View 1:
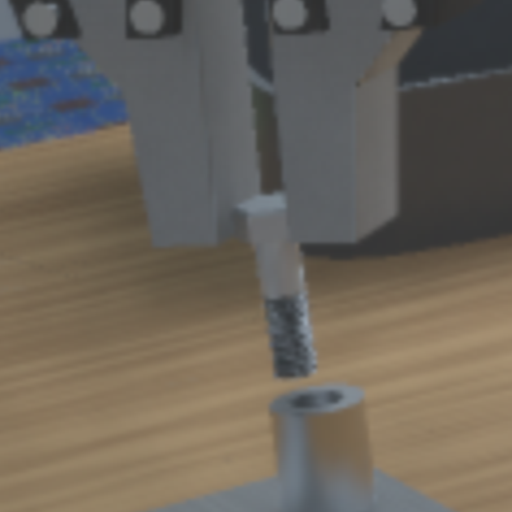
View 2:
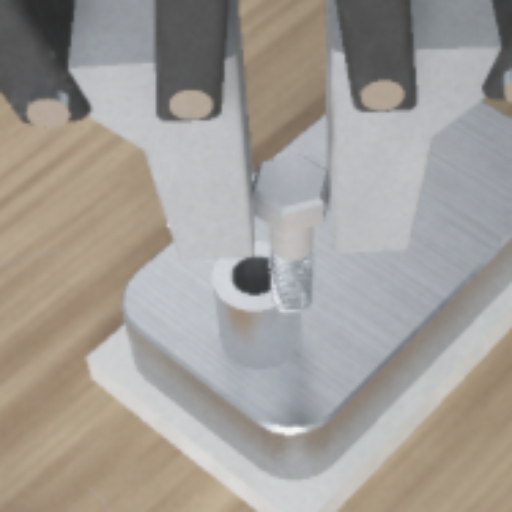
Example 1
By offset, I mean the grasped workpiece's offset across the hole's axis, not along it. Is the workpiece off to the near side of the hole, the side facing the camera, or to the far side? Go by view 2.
near
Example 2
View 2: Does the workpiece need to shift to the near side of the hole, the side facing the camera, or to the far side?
far
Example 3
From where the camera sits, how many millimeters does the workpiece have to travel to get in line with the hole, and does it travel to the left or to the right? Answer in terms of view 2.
5 mm, to the left
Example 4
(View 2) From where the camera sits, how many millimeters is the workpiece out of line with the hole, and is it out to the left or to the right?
5 mm, to the right
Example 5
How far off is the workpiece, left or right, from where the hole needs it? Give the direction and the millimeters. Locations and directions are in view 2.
5 mm right
